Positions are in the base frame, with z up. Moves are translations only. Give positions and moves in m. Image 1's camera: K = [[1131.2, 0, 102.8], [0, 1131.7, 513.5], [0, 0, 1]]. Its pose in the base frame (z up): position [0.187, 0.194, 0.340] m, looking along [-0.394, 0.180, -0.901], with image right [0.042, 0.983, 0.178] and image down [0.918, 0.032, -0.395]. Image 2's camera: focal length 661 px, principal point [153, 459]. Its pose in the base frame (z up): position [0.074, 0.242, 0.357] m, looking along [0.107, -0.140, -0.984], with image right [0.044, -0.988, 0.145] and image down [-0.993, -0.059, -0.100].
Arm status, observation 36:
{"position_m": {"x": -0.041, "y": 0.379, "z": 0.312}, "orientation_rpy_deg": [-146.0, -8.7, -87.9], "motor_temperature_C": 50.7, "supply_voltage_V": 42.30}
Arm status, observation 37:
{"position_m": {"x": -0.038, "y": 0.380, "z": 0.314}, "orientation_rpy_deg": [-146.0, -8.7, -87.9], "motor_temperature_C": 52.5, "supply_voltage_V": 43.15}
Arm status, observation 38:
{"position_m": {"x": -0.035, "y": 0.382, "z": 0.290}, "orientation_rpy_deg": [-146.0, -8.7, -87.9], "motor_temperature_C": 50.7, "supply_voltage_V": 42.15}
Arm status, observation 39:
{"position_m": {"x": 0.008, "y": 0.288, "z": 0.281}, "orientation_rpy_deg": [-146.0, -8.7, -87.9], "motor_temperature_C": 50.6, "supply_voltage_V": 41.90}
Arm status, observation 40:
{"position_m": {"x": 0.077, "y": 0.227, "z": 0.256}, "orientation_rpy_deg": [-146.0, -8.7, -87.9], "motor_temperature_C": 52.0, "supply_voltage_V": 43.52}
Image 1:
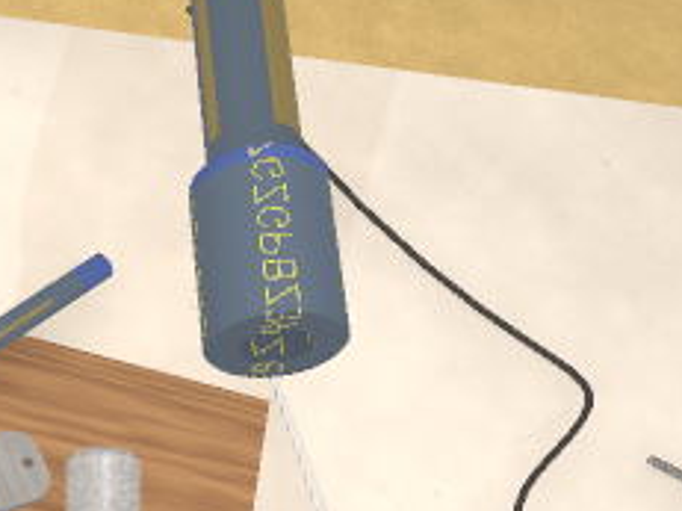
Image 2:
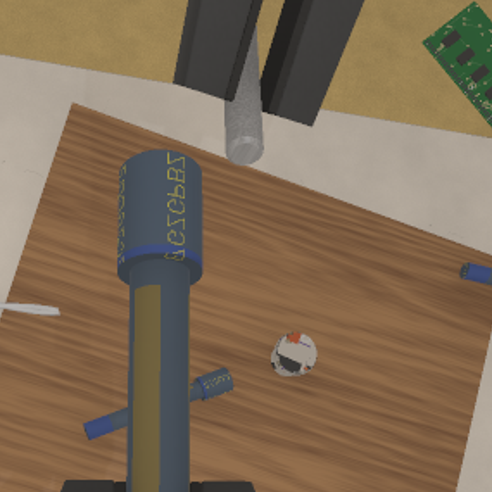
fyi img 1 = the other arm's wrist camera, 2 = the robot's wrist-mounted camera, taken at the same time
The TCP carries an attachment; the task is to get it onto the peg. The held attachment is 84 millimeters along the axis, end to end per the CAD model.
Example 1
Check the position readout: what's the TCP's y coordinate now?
0.227
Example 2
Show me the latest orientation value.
[-146.0, -8.7, -87.9]
